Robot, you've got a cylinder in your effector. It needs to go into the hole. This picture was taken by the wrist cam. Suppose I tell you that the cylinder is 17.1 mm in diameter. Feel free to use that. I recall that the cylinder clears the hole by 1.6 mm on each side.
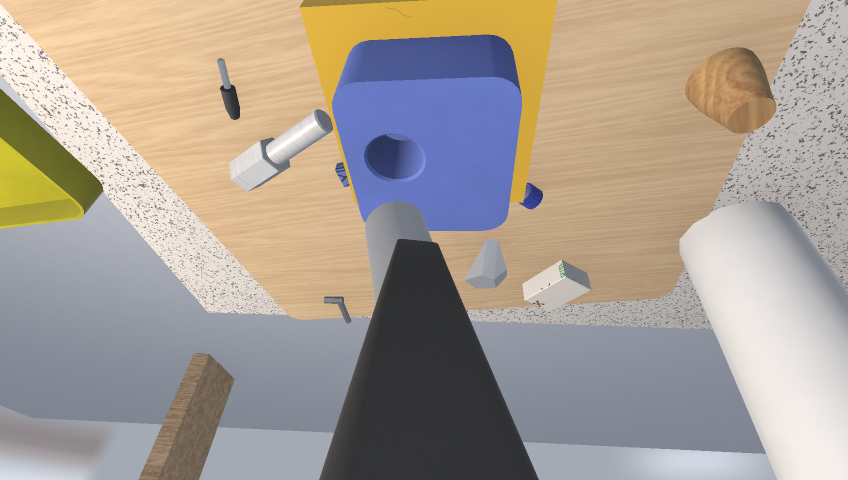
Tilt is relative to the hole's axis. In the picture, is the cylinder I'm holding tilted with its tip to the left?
Yes
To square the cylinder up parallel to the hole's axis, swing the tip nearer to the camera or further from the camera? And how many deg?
16° nearer
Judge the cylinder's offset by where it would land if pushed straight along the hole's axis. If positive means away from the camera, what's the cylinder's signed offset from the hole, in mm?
-7.6 mm
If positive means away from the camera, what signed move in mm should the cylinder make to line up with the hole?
+7.6 mm
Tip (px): (395, 227)
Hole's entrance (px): (394, 159)
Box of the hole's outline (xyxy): [366, 136, 423, 180]
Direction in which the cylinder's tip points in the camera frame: [-0.20, -0.58, 0.79]
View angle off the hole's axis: 40°
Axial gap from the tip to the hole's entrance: 38.3 mm
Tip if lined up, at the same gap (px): (382, 242)
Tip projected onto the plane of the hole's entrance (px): (405, 143)
